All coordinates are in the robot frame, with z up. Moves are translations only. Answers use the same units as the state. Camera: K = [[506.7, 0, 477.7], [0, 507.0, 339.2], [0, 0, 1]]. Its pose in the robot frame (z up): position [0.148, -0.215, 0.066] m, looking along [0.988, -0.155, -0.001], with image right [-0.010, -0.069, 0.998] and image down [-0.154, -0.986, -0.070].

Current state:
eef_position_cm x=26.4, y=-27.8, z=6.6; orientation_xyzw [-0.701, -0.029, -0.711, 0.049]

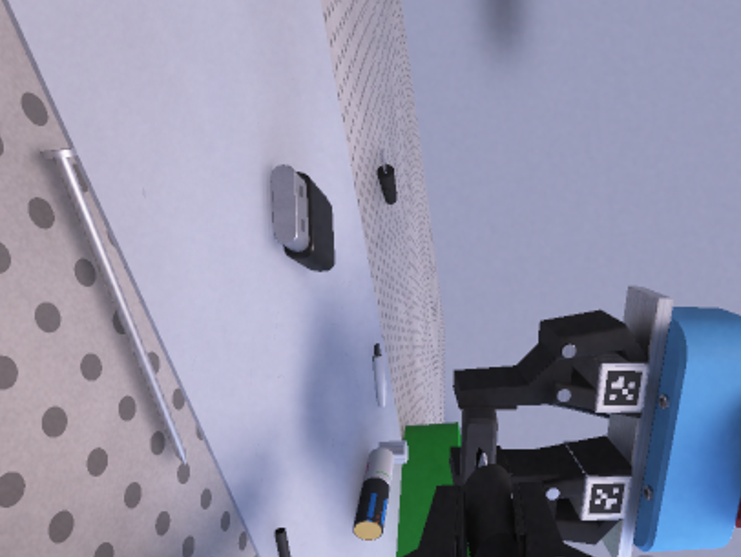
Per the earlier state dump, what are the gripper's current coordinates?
x=26.4, y=-27.8, z=6.6
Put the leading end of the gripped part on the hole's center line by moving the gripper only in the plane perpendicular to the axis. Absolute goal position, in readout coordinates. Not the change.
x=26.5, y=-28.4, z=6.6
